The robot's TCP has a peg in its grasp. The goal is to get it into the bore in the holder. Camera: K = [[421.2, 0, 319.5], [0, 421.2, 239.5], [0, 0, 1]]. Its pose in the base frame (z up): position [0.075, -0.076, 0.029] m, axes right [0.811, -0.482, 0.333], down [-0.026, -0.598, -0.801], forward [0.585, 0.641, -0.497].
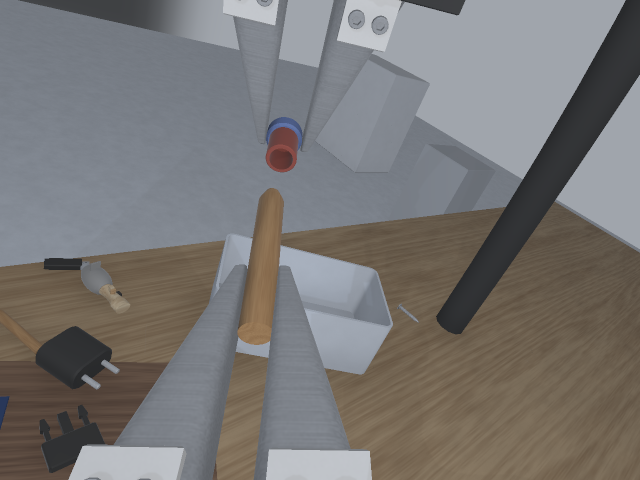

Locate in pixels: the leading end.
(272, 194)
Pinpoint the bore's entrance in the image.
(281, 159)
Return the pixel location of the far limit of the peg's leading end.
(271, 200)
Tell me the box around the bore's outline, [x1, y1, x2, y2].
[269, 148, 292, 169]
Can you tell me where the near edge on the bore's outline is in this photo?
(282, 148)
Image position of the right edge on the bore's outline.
(292, 161)
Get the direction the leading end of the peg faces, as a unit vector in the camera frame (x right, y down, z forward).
[-0.02, -0.64, 0.77]
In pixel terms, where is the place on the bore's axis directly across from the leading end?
(275, 196)
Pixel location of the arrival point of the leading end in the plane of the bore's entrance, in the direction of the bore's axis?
(278, 156)
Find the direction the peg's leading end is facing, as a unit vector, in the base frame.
[0.45, 0.88, 0.12]
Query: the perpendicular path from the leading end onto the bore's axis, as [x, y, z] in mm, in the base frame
[1.2, -0.6, -0.7]
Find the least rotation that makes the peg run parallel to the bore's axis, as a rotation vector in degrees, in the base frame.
[0, 0, -1]
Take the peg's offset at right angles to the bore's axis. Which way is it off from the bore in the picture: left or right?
Left
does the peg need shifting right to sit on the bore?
yes
